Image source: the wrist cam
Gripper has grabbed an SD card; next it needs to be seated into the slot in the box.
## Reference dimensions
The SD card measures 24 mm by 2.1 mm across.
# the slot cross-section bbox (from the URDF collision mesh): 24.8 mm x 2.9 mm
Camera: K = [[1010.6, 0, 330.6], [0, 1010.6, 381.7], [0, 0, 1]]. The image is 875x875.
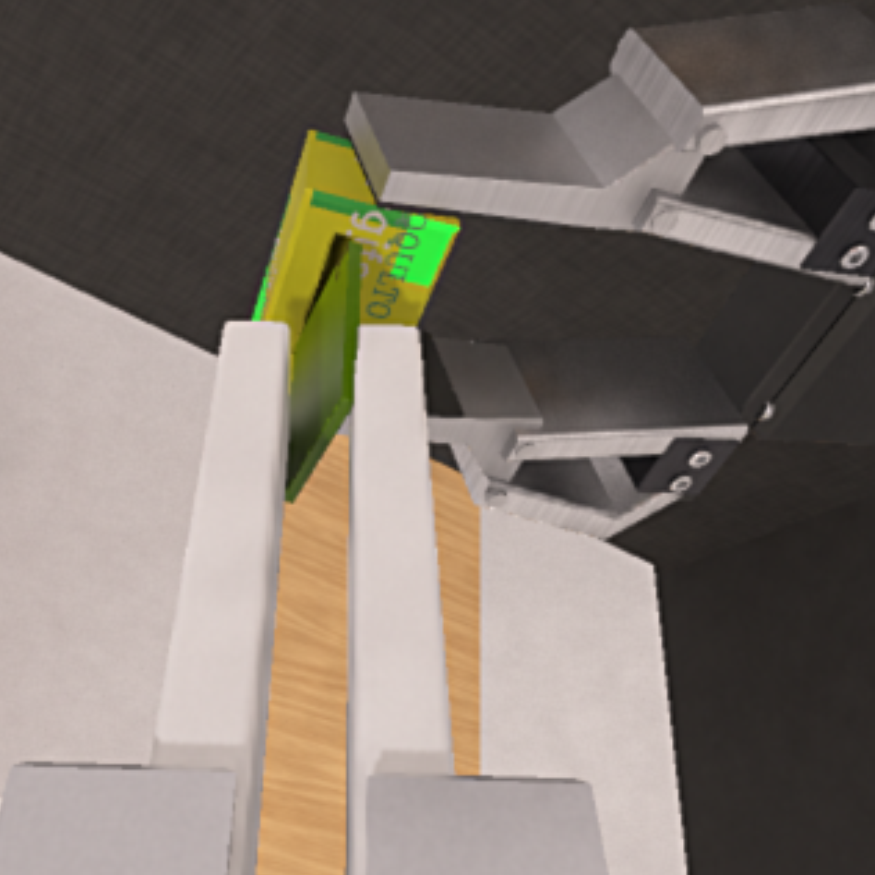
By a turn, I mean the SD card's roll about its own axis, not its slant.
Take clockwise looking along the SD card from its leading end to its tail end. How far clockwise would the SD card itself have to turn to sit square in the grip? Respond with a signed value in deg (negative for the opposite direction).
+20
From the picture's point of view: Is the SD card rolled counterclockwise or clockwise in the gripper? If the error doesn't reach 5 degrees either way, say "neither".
Clockwise
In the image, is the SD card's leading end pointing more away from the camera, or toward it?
Away
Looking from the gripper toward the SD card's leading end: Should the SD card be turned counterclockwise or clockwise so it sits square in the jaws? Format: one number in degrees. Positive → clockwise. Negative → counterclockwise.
-20
